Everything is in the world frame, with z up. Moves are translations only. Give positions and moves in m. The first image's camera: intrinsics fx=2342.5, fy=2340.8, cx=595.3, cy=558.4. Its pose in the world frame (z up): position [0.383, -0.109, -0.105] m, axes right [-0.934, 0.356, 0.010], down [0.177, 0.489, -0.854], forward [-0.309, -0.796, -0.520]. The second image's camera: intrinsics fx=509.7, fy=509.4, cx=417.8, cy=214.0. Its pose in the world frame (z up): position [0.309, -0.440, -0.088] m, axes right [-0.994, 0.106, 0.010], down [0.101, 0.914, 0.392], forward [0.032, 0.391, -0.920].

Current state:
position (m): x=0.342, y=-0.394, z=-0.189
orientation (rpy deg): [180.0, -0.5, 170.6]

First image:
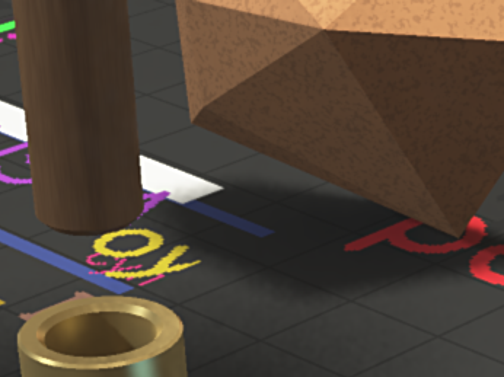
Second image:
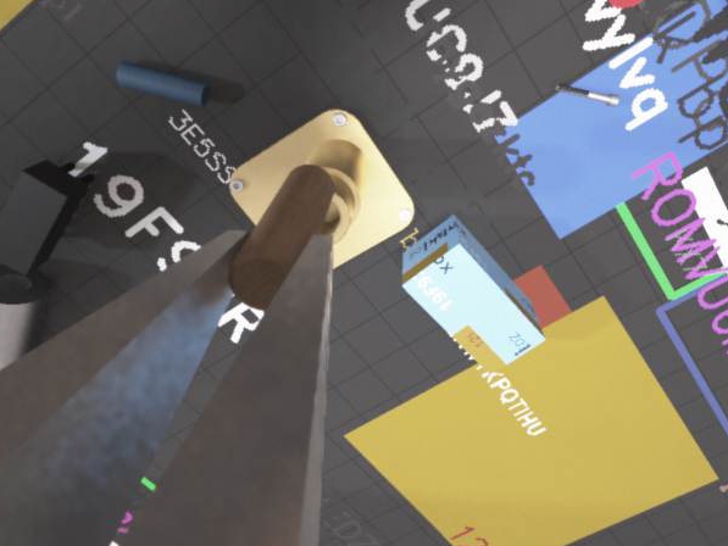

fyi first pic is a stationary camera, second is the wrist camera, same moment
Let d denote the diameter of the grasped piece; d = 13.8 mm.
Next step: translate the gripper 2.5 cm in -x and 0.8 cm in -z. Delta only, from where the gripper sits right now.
x=-0.025, y=0.000, z=-0.008
